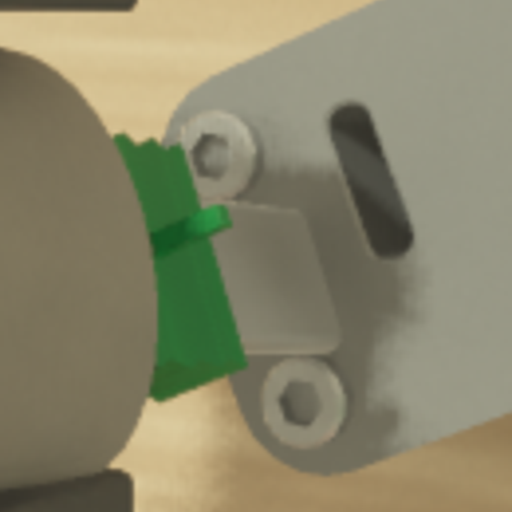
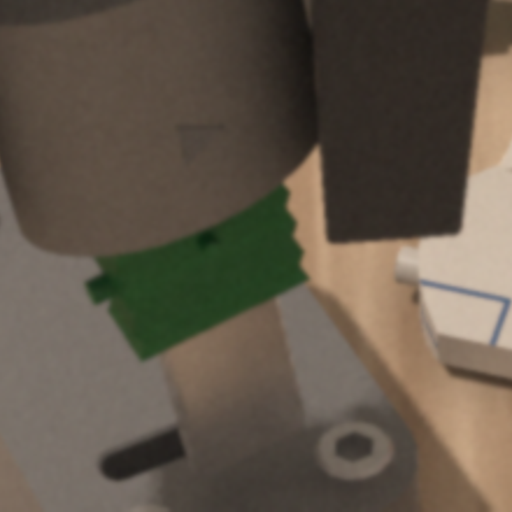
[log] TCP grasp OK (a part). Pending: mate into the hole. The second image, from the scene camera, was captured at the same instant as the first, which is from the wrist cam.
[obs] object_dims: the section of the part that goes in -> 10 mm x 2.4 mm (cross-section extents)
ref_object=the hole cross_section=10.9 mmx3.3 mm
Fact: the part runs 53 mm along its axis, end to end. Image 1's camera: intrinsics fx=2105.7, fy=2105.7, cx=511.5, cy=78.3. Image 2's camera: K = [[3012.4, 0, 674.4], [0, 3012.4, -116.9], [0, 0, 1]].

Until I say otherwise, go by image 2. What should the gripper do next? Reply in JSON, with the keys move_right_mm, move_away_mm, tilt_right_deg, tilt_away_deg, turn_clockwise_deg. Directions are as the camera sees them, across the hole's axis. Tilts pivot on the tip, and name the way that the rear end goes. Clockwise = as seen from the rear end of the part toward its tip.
{"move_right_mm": -6.5, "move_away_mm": 3.4, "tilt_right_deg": 7, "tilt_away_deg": 3, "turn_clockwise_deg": 0}

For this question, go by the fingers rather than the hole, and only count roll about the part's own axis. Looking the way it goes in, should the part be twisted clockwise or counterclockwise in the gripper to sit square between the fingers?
It should be twisted clockwise in the gripper.

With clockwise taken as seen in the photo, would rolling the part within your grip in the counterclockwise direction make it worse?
Yes

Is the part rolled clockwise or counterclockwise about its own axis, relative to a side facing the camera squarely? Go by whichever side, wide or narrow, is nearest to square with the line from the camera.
Counterclockwise

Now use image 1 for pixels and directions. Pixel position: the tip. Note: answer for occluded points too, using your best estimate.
(309, 281)

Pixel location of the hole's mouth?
(368, 181)

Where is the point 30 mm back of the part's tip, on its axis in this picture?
(42, 263)

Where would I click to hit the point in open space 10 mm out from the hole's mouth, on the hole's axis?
(303, 187)

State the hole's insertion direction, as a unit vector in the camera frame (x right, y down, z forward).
[0.34, 0.01, 0.94]

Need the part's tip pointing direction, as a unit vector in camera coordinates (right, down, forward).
[0.39, 0.12, 0.91]

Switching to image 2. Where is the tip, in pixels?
(249, 443)

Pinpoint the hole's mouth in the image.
(166, 445)

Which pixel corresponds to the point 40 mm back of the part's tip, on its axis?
(151, 76)

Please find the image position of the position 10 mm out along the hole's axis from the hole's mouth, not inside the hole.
(156, 354)

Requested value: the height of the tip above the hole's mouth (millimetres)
2.5 mm

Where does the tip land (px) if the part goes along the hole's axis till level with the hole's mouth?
(251, 465)

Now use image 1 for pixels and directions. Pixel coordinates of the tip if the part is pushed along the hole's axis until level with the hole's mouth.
(325, 278)

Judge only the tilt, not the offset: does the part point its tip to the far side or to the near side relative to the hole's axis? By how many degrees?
Near side, 2°

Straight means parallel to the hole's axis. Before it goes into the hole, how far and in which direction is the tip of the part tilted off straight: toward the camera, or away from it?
2° toward the camera
